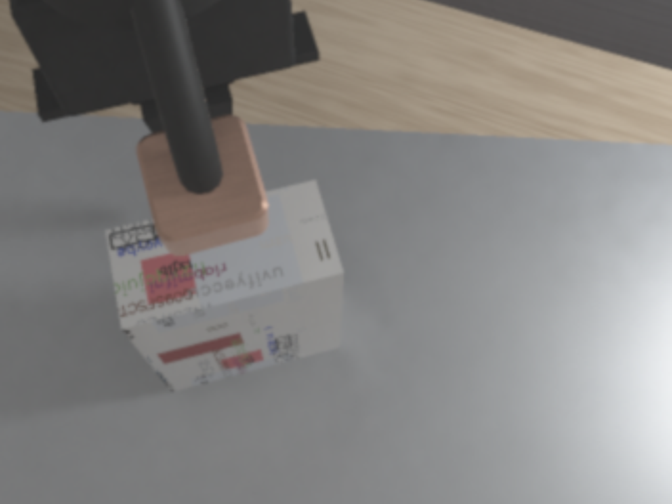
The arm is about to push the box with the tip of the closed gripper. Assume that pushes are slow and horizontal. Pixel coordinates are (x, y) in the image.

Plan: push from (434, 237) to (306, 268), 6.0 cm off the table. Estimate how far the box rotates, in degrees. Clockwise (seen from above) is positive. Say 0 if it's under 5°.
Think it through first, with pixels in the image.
In the image, it goes mostly left.
The center of mass is at (236, 295). Projected to the push's height, it's at (233, 286).
The push's line passes through the center of mass.
Pushing left, through the center of mass, slides it with almost no turn.
Answer: 0
